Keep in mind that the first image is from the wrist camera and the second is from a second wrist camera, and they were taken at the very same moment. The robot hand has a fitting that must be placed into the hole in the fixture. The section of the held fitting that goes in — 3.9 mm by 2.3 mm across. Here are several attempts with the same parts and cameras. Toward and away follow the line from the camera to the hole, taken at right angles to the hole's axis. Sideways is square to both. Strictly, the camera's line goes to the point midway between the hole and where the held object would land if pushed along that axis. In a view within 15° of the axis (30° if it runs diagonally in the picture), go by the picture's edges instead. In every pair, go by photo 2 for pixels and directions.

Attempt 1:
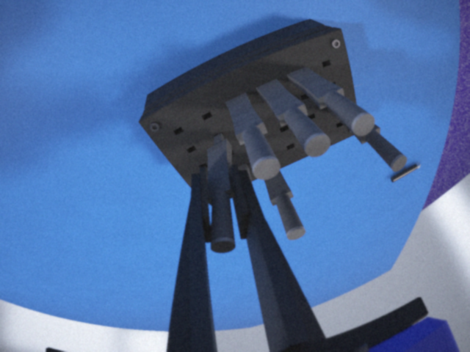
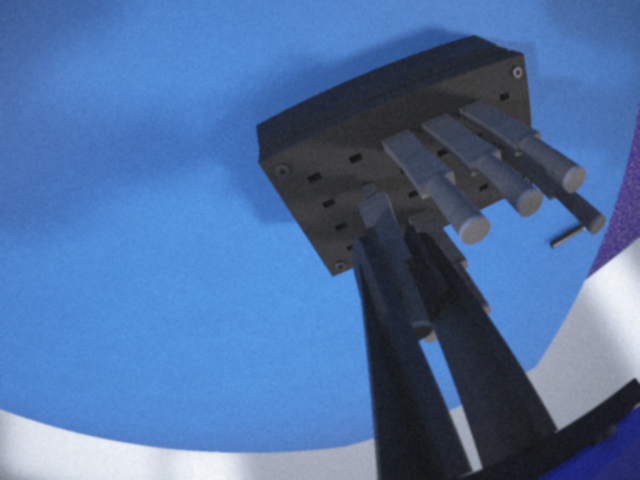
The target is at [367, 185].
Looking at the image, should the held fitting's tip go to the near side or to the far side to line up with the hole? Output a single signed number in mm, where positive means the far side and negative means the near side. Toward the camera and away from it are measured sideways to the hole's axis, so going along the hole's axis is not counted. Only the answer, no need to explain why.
-0.1
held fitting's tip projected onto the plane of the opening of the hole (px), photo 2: [367, 186]
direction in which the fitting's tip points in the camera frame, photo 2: [-0.07, -0.66, 0.75]

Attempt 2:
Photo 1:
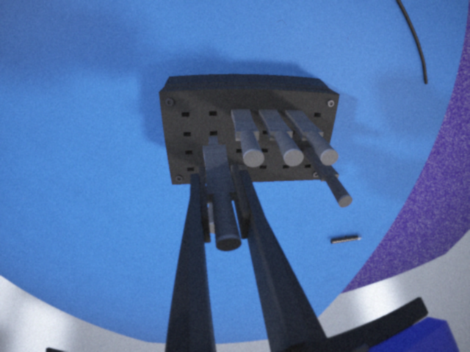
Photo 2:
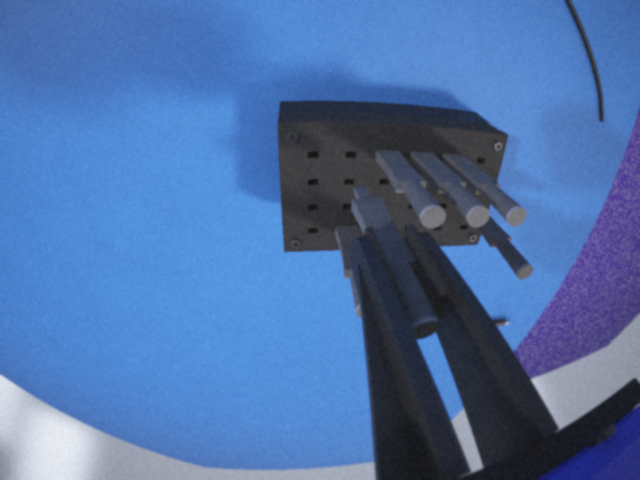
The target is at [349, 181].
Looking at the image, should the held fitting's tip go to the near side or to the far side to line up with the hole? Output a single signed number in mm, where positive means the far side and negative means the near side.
5.3
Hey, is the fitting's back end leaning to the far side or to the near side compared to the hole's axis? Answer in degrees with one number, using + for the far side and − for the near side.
6.0
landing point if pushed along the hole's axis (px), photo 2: [350, 168]
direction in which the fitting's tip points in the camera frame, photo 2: [-0.15, -0.63, 0.76]

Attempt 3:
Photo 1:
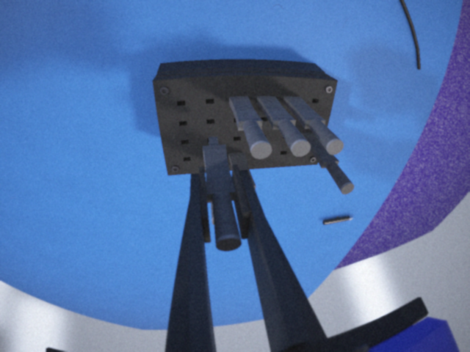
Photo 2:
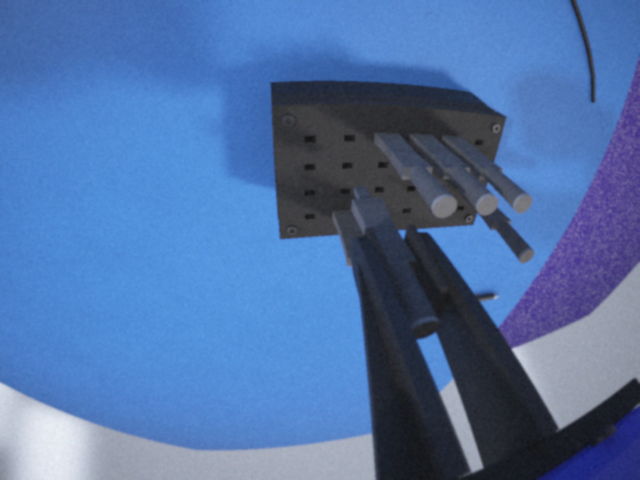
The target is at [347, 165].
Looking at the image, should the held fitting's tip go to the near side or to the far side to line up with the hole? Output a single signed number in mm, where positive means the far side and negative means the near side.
0.0
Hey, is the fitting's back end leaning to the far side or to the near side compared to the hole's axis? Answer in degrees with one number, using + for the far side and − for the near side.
0.0
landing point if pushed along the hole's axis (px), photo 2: [347, 165]
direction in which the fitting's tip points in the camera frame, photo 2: [-0.15, -0.63, 0.76]
